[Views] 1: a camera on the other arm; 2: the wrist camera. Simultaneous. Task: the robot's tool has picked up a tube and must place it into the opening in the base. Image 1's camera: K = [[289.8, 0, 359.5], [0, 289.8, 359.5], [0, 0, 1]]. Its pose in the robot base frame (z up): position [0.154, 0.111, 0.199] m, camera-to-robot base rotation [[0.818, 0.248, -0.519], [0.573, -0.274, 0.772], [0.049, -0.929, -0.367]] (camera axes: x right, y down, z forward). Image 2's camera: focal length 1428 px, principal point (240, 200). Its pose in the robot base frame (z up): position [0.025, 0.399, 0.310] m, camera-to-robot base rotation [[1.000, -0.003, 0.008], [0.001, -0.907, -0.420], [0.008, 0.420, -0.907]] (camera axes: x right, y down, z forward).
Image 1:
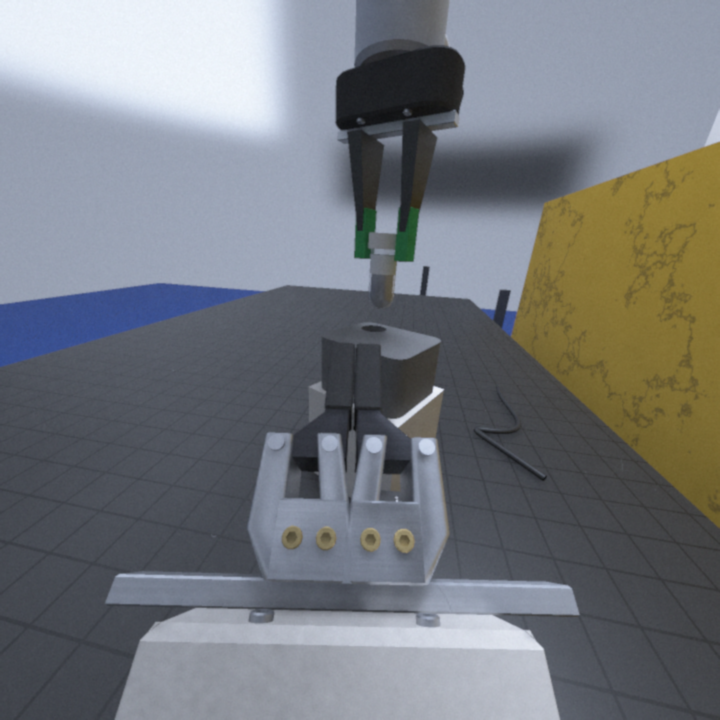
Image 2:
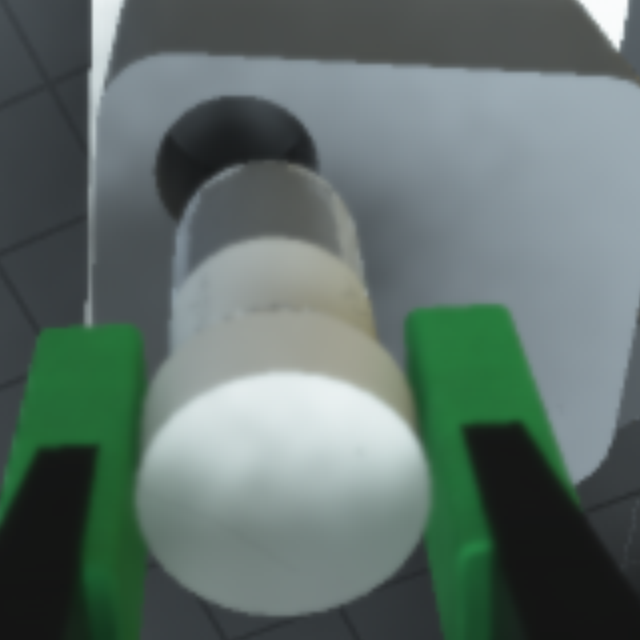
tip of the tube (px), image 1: (379, 308)
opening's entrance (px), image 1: (373, 328)
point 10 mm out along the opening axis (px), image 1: (374, 317)
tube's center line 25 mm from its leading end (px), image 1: (382, 278)
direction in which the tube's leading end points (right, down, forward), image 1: [-0.05, 0.93, 0.37]
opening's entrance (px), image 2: (237, 172)
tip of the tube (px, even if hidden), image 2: (263, 212)
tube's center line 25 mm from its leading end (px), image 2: (270, 311)
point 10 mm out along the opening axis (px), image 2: (237, 203)
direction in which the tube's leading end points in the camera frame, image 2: [-0.01, -0.42, 0.91]
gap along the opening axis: 18 mm
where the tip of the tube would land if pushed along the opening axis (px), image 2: (260, 156)
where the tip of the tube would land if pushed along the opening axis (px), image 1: (378, 328)
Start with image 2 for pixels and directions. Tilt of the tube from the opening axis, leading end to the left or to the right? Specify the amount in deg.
0.3 degrees left
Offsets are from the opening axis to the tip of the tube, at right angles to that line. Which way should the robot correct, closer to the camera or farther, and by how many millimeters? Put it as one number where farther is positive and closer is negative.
+2 mm
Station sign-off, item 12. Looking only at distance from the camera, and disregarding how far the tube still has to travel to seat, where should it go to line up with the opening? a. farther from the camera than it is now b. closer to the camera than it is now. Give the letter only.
a
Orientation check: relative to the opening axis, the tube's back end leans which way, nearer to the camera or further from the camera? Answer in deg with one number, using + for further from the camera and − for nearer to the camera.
0.0
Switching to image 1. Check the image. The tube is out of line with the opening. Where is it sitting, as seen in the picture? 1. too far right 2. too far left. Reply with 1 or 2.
1
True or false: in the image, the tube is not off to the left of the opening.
True
